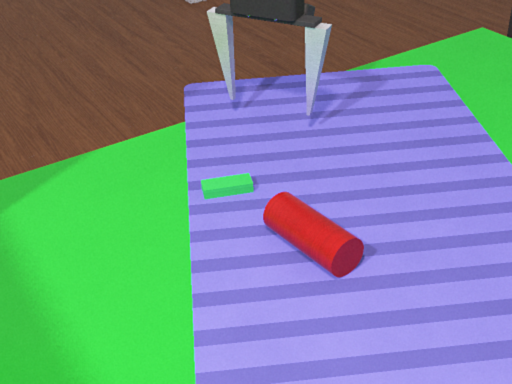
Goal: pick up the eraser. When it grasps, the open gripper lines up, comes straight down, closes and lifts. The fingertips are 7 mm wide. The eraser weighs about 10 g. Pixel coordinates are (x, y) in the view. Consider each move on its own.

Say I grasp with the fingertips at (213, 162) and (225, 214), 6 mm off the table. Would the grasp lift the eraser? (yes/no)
yes

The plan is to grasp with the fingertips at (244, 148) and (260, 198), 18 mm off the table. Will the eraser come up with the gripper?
No.

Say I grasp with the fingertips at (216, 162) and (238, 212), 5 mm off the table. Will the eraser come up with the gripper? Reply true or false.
true

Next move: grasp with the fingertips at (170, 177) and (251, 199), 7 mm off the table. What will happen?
It slips out as the fingers close.

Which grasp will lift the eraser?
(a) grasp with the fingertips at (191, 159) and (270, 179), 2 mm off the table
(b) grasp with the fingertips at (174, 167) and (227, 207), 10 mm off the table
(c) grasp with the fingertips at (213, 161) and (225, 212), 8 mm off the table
(c)

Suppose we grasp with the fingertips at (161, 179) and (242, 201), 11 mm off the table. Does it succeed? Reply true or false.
false

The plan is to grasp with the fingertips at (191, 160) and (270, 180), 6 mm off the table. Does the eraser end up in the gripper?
No

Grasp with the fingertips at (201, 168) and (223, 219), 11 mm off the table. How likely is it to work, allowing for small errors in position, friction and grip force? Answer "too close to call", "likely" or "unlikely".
too close to call
